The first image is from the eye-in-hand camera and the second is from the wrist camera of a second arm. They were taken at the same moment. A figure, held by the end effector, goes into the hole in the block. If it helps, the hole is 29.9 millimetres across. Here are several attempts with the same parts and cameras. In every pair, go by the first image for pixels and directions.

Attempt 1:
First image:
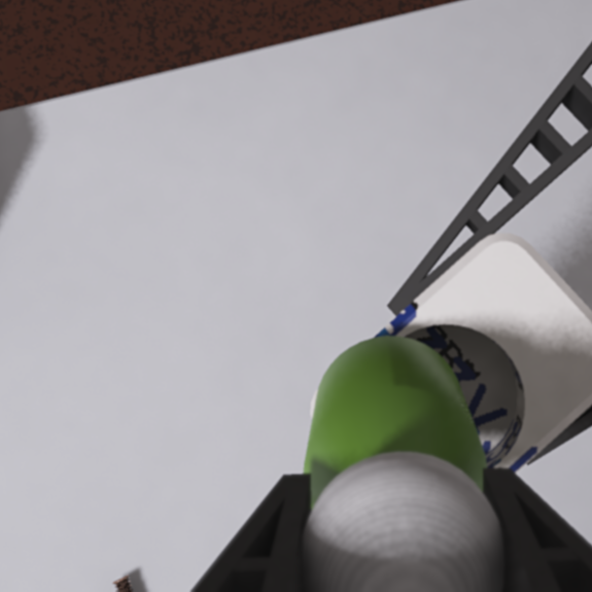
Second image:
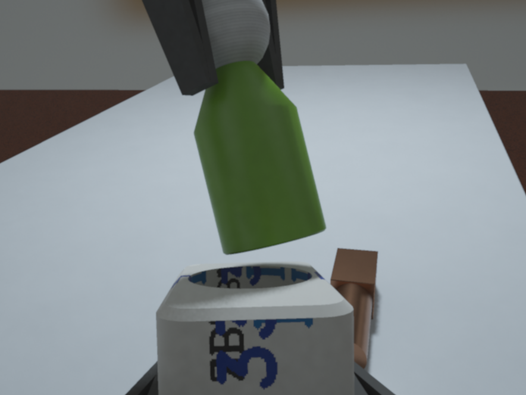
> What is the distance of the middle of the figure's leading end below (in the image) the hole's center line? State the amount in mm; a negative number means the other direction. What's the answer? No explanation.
0

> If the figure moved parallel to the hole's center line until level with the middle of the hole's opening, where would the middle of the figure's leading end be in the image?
(391, 403)

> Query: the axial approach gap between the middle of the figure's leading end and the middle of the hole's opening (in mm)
7 mm

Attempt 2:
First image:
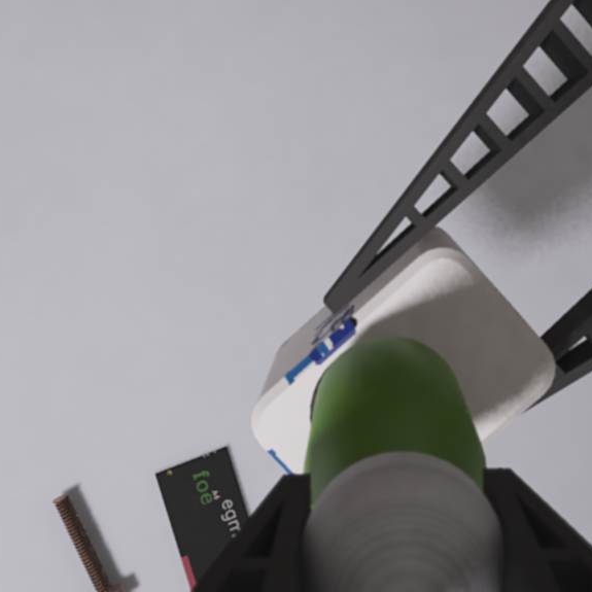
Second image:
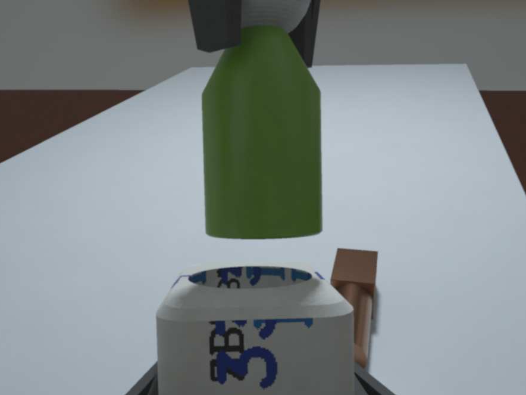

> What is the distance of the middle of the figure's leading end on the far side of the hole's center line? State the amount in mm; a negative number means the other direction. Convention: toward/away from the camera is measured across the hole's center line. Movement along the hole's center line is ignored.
-5

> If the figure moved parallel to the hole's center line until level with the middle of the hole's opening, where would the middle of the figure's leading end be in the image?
(387, 390)

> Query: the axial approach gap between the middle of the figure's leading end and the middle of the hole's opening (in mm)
11 mm
